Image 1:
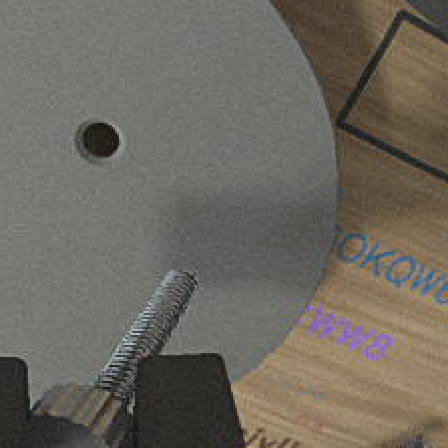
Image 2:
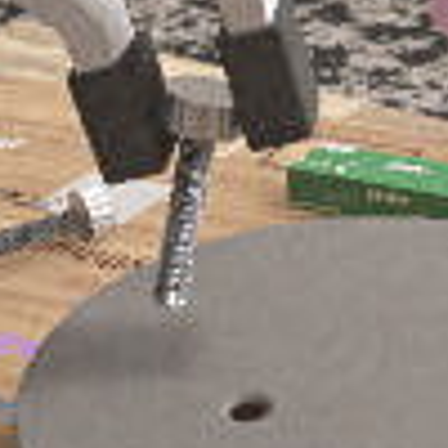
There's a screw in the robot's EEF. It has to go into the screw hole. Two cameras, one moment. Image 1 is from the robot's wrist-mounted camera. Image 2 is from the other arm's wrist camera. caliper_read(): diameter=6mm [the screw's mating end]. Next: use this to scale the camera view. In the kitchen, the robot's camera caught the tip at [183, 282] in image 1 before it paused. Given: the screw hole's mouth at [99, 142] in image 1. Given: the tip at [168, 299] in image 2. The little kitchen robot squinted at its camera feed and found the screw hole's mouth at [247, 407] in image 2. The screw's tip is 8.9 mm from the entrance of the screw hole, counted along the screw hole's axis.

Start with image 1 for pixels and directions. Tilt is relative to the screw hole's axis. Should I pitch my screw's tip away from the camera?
Yes.
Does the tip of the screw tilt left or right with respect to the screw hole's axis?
right
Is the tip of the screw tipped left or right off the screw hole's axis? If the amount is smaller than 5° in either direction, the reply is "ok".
right
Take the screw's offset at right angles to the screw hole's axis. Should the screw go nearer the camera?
Yes
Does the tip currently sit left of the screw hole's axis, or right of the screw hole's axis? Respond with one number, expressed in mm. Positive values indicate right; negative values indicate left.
18.8
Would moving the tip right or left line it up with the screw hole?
left
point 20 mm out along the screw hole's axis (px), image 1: [72, 202]
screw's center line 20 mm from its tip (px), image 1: [133, 361]
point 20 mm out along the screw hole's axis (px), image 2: [237, 296]
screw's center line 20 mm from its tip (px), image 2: [187, 194]
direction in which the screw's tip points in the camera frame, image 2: [-0.19, 0.89, 0.42]
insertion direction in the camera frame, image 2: [0.07, 0.90, 0.43]
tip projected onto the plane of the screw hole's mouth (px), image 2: [173, 343]
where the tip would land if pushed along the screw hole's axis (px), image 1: [188, 251]
